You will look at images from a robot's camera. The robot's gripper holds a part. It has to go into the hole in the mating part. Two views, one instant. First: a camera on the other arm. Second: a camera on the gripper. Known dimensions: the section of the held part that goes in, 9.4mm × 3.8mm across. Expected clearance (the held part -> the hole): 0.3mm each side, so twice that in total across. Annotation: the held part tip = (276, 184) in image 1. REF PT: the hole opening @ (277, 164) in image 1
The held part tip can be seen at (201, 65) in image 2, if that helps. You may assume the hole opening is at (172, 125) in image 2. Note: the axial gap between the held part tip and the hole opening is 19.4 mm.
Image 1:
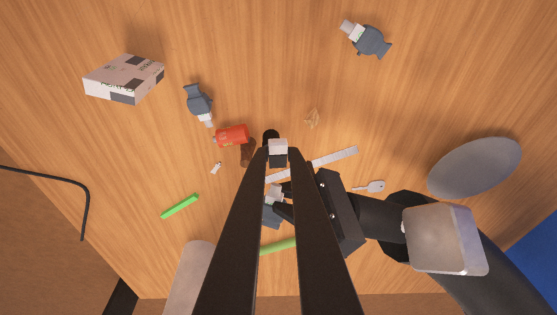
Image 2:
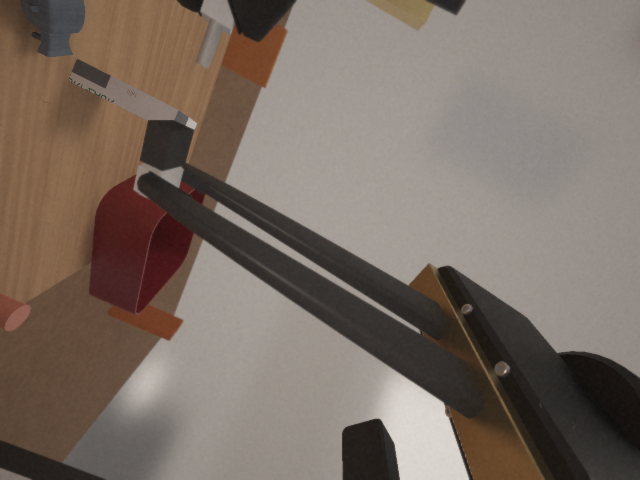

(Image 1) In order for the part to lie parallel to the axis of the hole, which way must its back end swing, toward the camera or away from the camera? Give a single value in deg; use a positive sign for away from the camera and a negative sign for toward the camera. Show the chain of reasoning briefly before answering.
Tip at (276, 184)
50 mm back along its center line: (271, 221)
If it were straight, that would be at (275, 218)
The difference has a component of 2.8 px toward the camera
At about 0.93 px/mm, that's 2.8 / 0.93 = 3.0 mm
Its back end leans asin(3.0 / 50) = 3° that way, so its tip points away from the camera
So: 3
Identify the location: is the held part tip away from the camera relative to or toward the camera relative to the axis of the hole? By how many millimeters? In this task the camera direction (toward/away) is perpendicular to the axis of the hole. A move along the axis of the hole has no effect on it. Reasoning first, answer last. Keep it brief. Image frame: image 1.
Image 1: tip at (276, 184), hole at (277, 164)
Image 2: tip at (201, 65), hole at (172, 125)
Let g be the gap along the axis, d the offset away from image 1's camera, and s the offset to the right in image 1
s ≈ -0.6 mm
In image 1 it looks 16.4 mm out along the axis: 0.71 g - 0.7 d = 16.4
In image 2 it looks 18.8 mm out along the axis: 0.97 g + 0.08 d - 0.21 s = 18.8
Solving: g = 19.5 mm, d = -3.6 mm
So: 3.6 mm toward
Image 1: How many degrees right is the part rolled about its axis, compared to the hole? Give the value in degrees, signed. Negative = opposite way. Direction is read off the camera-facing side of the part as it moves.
-22
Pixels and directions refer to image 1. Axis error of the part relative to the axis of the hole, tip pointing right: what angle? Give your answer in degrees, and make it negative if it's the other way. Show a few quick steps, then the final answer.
Tip at (276, 184)
50 mm back along its center line: (271, 221)
If it were straight, that would be at (275, 218)
The difference has a component of 4.5 px left
At about 1.05 px/mm, that's 4.5 / 1.05 = 4.3 mm
Its back end leans asin(4.3 / 50) = 5° that way, so its tip points right
So: 5
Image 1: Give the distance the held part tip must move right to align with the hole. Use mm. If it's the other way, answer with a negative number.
0.6
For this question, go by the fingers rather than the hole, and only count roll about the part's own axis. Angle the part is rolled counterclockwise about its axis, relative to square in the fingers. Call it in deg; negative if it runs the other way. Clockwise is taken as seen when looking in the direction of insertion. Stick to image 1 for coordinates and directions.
22
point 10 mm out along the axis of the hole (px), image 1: (277, 173)
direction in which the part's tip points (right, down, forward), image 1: [0.10, -0.79, -0.60]
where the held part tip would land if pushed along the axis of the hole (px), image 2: (185, 130)
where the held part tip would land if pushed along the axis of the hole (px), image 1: (276, 168)
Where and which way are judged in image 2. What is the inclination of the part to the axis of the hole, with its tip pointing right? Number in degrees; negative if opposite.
-5
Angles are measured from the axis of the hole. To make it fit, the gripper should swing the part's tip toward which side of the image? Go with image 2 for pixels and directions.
Right
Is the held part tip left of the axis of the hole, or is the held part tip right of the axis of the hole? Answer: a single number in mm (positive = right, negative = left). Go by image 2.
3.7
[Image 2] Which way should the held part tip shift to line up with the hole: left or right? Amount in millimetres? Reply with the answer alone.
3.7 mm left
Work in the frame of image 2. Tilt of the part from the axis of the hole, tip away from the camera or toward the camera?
toward
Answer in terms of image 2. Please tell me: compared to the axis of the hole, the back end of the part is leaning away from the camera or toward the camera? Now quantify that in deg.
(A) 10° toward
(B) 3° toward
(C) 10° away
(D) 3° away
D
